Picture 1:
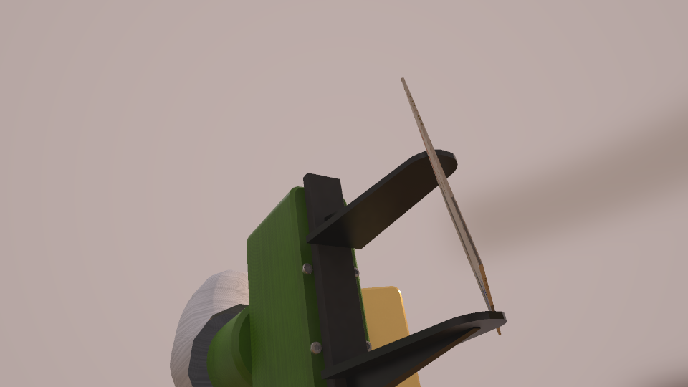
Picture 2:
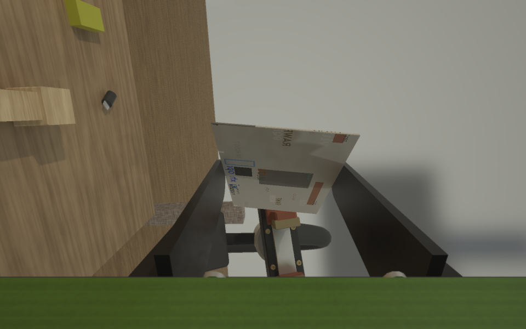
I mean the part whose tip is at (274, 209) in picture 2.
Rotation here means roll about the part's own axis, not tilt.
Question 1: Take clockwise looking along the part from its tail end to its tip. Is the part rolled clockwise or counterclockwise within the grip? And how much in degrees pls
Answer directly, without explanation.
5.7° clockwise

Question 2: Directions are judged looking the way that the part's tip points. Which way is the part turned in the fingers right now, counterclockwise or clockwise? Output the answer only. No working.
clockwise

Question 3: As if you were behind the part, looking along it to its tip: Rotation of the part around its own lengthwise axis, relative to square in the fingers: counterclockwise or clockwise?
clockwise

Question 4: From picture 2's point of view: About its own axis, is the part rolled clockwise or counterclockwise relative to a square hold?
clockwise
